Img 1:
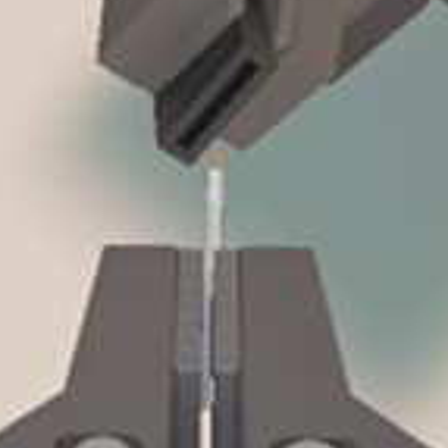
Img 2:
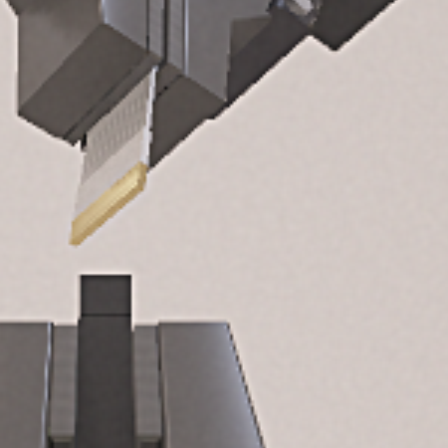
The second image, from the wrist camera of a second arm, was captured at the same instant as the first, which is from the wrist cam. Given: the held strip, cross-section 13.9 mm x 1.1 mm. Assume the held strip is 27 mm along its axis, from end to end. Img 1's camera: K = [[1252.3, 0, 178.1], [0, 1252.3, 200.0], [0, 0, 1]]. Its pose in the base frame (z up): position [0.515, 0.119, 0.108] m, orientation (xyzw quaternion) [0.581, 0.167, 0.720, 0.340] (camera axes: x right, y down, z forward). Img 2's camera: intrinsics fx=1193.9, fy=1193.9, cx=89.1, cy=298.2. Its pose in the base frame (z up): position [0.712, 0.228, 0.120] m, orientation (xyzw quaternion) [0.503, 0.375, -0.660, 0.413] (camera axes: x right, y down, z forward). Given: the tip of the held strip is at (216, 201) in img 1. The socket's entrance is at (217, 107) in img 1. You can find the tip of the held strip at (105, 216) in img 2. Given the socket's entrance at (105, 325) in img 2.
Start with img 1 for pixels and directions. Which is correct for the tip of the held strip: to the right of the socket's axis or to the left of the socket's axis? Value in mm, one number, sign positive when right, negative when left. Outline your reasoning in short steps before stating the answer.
Tip at (216, 201), socket at (217, 107)
Gap along the axis ≈ 17.9 mm
Pushed straight in, it lands at (204, 120)
Its miss has a component of 14.0 px left
Scale that way ≈ 7.95 px/mm
Offset = 14.0 / 7.95 = 1.8 mm
=> -1.8

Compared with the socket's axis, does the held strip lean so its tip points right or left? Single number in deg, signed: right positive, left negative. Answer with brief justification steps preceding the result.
Tip at (216, 201)
20 mm back along its center line: (208, 313)
If it were straight, that would be at (231, 314)
The difference has a component of 22.6 px left
At about 9.86 px/mm, that's 22.6 / 9.86 = 2.3 mm
Its tail end leans asin(2.3 / 20) = 7° that way, so its tip points right
=> +7

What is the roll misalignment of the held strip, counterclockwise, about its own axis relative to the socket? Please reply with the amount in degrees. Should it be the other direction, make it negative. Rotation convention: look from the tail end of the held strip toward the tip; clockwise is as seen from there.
+37

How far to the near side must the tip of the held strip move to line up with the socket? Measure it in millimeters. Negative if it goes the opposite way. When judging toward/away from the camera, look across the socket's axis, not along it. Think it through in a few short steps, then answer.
Img 1: tip at (216, 201), socket at (217, 107)
Img 2: tip at (105, 216), socket at (105, 325)
Let g be the gap along the axis, d the offset away from img 1's camera, and s the offset to the right in img 1
s ≈ -1.8 mm
In img 1 it looks 10.6 mm out along the axis: 0.52 g + 0.86 d + 0.01 s = 10.6
In img 2 it looks 13.2 mm out along the axis: 0.81 g - 0.41 d + 0.41 s = 13.2
Solving: g = 18.0 mm, d = 1.5 mm
=> +1.5
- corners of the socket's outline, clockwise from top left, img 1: (247, 60), (260, 68), (188, 152), (175, 144)
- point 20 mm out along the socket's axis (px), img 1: (231, 198)
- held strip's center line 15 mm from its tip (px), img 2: (116, 134)
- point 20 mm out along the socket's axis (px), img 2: (104, 190)
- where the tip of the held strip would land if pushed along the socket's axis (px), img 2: (106, 337)

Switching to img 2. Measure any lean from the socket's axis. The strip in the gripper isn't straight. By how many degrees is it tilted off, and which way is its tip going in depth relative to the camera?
4°, tip toward the camera

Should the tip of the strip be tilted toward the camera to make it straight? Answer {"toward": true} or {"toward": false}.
{"toward": false}
